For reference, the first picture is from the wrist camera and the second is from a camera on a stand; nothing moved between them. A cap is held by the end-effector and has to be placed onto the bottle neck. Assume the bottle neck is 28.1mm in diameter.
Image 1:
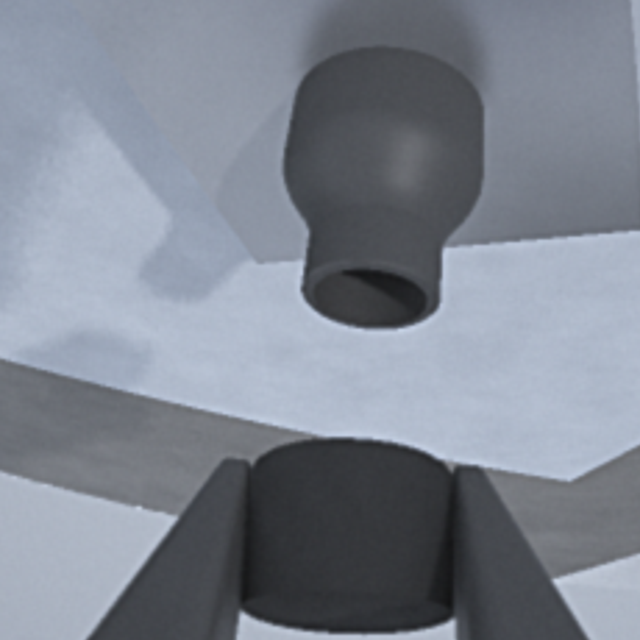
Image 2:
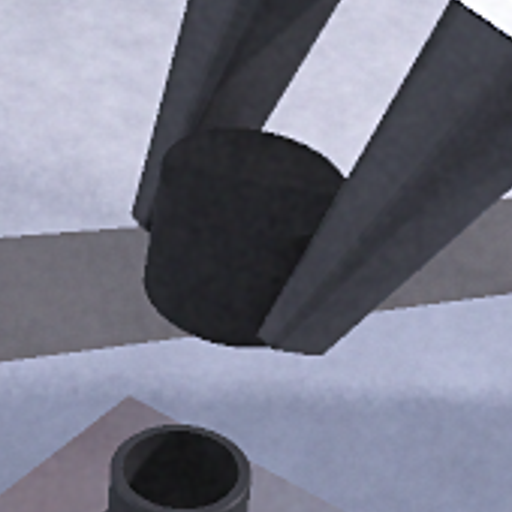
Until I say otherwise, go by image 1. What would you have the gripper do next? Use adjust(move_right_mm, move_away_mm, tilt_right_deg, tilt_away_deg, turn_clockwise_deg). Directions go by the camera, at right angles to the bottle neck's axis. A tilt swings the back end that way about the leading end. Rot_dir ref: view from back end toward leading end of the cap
adjust(0.2, 9.5, -3, 4, 0)
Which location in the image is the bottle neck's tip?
(370, 299)
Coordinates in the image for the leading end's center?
(351, 476)
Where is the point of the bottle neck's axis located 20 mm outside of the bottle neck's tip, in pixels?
(361, 391)
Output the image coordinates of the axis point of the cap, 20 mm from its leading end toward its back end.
(348, 590)
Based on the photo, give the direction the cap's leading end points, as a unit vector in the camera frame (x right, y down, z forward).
[0.01, -0.80, 0.61]
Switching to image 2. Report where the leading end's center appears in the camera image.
(234, 291)
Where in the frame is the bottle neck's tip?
(181, 468)
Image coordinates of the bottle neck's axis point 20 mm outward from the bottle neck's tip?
(186, 391)
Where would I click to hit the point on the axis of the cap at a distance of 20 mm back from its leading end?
(252, 200)
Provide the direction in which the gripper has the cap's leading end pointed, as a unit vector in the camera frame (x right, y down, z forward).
[-0.17, 0.72, 0.67]
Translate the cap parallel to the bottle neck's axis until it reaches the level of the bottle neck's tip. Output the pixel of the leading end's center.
(219, 452)
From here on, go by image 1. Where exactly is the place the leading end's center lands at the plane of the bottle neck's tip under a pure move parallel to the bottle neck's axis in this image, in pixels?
(371, 274)
